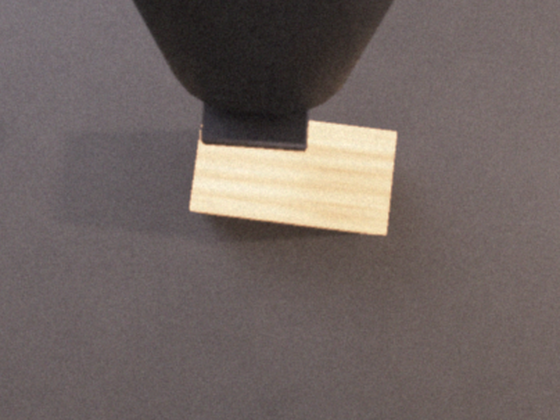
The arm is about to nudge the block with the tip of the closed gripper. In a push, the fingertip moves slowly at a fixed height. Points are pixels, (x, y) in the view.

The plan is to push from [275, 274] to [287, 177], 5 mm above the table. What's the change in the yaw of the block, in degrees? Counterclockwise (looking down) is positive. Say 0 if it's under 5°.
0
